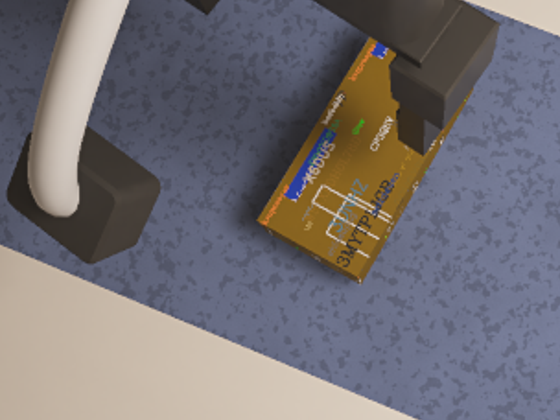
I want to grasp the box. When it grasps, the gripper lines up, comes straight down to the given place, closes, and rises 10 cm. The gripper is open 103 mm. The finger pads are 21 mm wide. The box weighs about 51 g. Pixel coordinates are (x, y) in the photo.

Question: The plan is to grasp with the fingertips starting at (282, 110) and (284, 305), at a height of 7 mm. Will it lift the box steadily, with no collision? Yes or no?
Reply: No
